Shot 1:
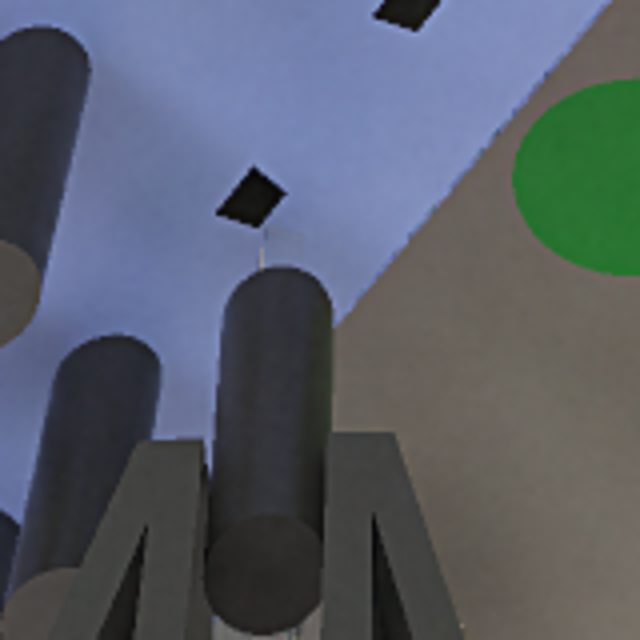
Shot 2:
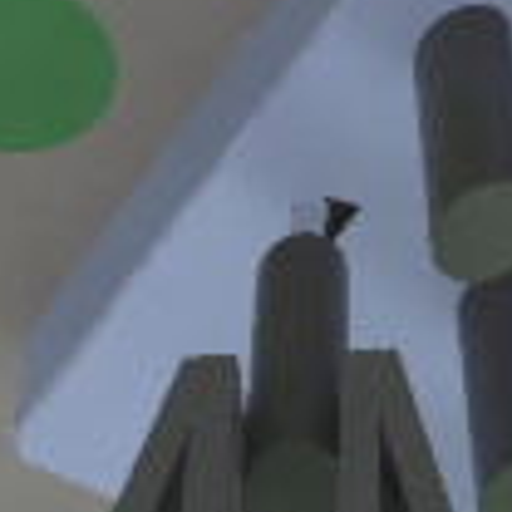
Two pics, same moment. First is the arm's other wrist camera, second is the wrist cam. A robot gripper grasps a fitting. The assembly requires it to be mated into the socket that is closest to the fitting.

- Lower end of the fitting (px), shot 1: (281, 251)
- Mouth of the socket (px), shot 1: (253, 200)
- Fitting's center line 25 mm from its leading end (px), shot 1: (267, 542)
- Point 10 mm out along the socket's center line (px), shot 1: (239, 303)
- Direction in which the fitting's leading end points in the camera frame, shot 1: [0.00, -0.45, 0.89]
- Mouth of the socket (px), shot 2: (329, 219)
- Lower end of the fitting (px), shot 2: (305, 219)
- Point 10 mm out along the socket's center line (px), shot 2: (333, 307)
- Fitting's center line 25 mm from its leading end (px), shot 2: (294, 464)
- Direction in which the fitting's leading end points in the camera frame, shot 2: [0.00, -0.45, 0.89]
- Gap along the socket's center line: 0.002 m
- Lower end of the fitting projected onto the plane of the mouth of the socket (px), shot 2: (304, 199)
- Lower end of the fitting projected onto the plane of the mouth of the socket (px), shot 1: (283, 227)

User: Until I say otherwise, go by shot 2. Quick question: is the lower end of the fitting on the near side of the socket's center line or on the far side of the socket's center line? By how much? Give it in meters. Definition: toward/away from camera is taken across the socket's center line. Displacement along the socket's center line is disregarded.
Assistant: Near side, 0.002 m

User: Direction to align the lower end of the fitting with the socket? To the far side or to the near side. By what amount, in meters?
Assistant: Far side, 0.002 m

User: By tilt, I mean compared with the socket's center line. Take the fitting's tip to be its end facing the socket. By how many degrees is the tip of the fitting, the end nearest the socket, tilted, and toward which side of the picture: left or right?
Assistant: 2° to the right

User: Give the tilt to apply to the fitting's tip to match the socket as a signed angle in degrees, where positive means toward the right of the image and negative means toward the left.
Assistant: -2°

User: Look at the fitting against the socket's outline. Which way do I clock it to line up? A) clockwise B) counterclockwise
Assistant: A

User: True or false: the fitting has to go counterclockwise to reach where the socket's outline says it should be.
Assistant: False.
